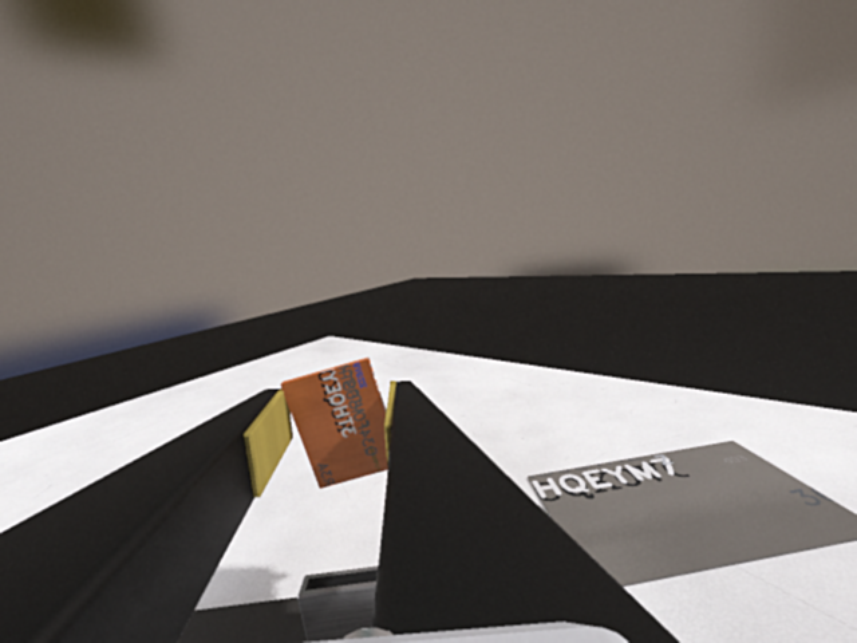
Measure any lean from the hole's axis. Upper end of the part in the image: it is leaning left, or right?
left
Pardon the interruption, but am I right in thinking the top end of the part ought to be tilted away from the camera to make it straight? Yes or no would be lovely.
No
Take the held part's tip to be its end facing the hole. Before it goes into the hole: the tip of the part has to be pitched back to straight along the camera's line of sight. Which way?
Away from the lens
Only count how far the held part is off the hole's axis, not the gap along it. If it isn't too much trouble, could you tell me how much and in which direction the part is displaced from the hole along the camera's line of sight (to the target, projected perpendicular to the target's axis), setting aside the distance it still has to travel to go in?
14 mm away from the camera
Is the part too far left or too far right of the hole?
right
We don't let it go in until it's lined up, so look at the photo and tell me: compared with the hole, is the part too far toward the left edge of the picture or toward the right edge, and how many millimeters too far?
Toward the right edge, 6 mm
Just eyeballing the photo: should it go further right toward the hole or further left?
It should go further left.
